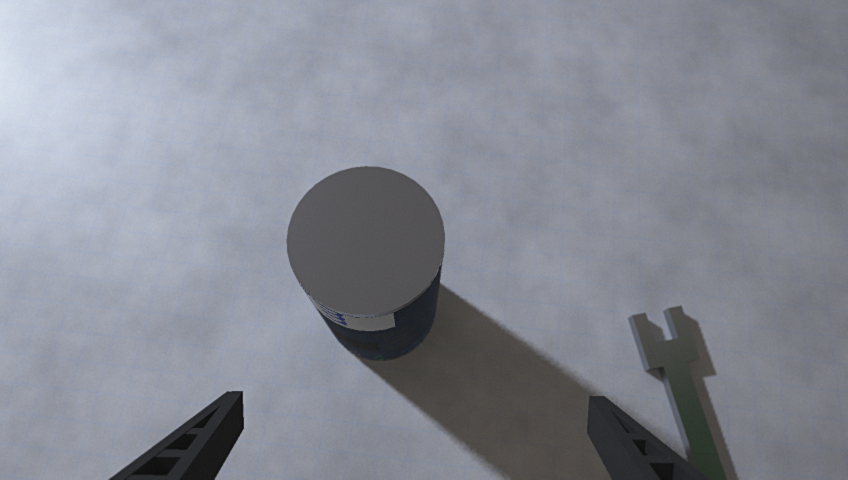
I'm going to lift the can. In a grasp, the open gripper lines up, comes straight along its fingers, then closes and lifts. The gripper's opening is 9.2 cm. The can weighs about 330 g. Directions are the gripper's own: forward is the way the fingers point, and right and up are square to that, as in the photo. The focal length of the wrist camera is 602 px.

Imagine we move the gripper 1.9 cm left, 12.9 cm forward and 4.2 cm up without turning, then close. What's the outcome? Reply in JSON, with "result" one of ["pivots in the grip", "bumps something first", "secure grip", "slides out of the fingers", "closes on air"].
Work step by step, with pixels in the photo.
Open fingertips: (279, 199) and (477, 202)
Their height above the table: 10.0 cm
Way in: clear.
The fingers overlap it by 2.8 cm from their tips.
Width at the pads: 6.4 cm
Once gripped, the pads press on it about 15° from head-on.
Weight: about 330 g
Center of mass: (375, 278)
The pads can hold that.
Answer: {"result": "secure grip"}

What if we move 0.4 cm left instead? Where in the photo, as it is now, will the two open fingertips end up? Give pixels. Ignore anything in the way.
(227, 409) and (572, 414)

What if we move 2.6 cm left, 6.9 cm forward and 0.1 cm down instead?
(225, 329) and (468, 332)

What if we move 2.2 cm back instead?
(215, 453) and (614, 458)

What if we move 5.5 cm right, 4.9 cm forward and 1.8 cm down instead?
(442, 395) and (702, 399)

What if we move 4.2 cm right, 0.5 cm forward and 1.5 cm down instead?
(402, 455) and (730, 459)

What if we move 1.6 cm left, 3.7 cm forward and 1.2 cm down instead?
(230, 393) and (508, 397)

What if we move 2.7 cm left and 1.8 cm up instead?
(136, 343) and (489, 348)

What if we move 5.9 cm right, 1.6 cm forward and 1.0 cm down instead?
(460, 419) and (769, 423)
